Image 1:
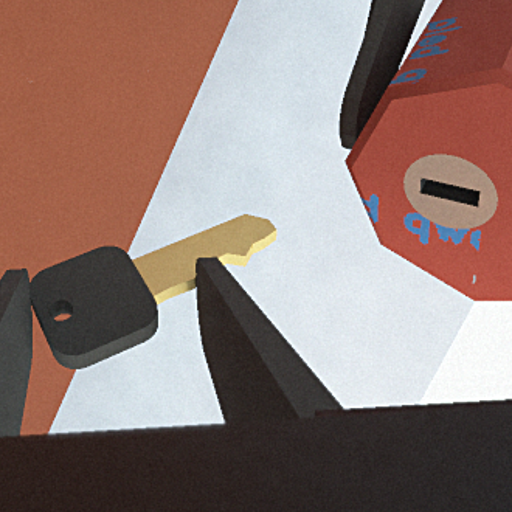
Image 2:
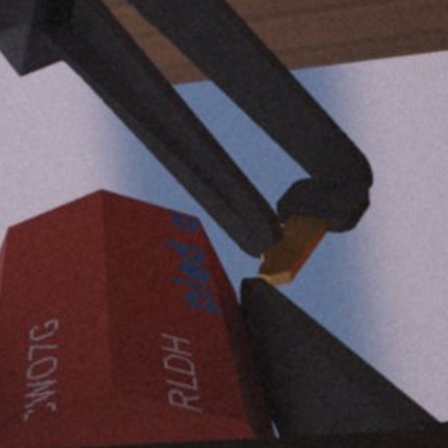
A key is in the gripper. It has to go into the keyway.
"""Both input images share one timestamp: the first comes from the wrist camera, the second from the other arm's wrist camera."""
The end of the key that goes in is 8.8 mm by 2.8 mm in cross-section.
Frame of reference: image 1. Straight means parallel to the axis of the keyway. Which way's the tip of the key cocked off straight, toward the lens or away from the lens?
Toward
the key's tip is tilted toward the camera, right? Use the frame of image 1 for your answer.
yes
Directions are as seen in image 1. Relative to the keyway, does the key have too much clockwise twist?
Yes.
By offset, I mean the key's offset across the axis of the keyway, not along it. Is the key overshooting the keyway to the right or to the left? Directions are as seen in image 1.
left
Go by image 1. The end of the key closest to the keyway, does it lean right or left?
It leans right.
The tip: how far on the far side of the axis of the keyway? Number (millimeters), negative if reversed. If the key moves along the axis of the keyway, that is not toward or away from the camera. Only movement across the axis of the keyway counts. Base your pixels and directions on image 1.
17.0
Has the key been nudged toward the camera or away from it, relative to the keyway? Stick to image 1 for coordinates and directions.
Away from it
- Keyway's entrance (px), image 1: [449, 192]
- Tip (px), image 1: [272, 229]
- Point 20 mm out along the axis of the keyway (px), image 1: [416, 266]
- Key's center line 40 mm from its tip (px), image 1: [65, 315]
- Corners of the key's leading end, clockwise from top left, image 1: [268, 219], [276, 229], [276, 239], [268, 229]
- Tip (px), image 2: [264, 280]
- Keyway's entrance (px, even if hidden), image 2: [136, 291]
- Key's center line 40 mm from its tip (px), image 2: [330, 194]
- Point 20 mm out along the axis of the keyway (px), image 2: [130, 229]
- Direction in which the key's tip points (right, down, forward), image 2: [-0.56, 0.34, -0.75]
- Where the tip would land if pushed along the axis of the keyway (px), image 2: [277, 319]
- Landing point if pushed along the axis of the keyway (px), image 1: [296, 192]
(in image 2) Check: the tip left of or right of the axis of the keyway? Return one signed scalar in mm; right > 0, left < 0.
24.6
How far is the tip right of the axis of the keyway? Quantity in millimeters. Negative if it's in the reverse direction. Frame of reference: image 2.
24.6
